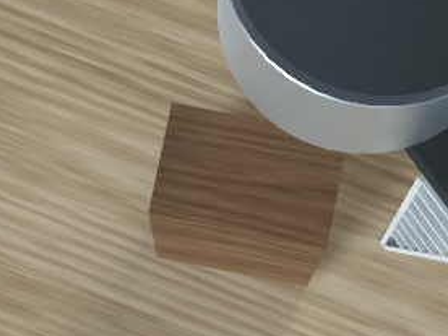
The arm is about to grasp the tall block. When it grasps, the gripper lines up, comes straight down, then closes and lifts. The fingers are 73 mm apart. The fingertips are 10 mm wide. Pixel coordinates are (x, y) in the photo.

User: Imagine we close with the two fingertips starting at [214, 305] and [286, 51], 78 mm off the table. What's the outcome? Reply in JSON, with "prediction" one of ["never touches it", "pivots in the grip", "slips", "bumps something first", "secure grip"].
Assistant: {"prediction": "secure grip"}
